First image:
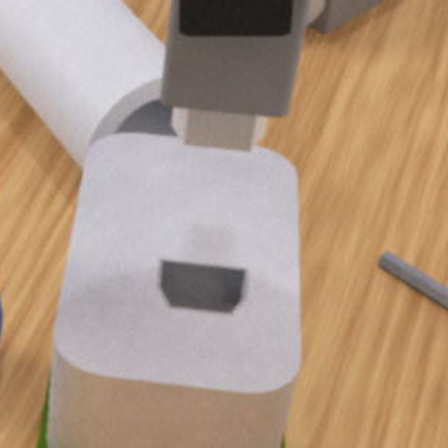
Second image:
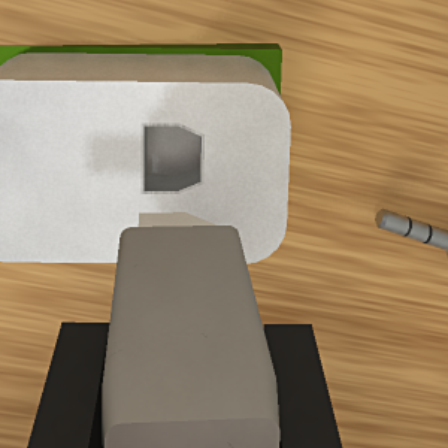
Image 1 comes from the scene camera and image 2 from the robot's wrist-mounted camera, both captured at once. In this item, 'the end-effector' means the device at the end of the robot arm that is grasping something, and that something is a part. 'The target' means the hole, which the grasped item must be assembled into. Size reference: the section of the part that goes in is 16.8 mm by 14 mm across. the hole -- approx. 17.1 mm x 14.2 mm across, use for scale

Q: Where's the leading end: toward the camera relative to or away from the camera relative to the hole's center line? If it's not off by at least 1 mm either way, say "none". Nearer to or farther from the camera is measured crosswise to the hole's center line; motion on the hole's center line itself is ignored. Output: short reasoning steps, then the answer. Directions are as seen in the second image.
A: The second image: leading end at (177, 254), hole at (172, 158)
The first image: leading end at (218, 126), hole at (202, 287)
Let g be the gap along the axis, d the offset away from the second image's camera, and s the offset to the right in the second image
s ≈ 2.3 mm
In the second image it looks 17.0 mm out along the axis: 0.38 g + 0.92 d - 0.02 s = 17.0
In the first image it looks 29.4 mm out along the axis: 0.77 g - 0.01 d - 0.64 s = 29.4
Solving: g = 40.1 mm, d = 2.0 mm
So: Away

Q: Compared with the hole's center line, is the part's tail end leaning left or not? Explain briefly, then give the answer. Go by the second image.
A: Leading end at (177, 254)
30 mm back along its center line: (184, 374)
If it were straight, that would be at (171, 374)
The difference has a component of 12.4 px right
At about 7.34 px/mm, that's 12.4 / 7.34 = 1.7 mm
Its tail end leans asin(1.7 / 30) = 3° that way, so its leading end points left
So: No

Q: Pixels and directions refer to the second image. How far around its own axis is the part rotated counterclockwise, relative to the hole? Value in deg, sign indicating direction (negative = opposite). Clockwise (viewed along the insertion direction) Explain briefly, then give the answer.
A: Across its leading end, its midline runs from (139, 255) to (215, 253)
Matched to the hole, that would run from (139, 255) to (215, 253)
So it's rolled about 0°
So: 0

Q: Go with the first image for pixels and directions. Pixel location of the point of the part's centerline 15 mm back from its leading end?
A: (229, 56)

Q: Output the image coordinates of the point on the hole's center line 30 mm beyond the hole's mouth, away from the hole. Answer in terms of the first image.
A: (221, 166)

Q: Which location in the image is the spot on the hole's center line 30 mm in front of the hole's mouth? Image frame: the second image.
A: (167, 217)

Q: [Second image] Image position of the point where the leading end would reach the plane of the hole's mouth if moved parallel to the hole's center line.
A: (181, 166)

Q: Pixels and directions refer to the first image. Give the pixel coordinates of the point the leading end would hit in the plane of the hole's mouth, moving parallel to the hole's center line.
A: (192, 293)

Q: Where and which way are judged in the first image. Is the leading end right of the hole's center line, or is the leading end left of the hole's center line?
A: Left

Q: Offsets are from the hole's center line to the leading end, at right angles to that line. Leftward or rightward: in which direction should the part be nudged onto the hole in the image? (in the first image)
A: Rightward
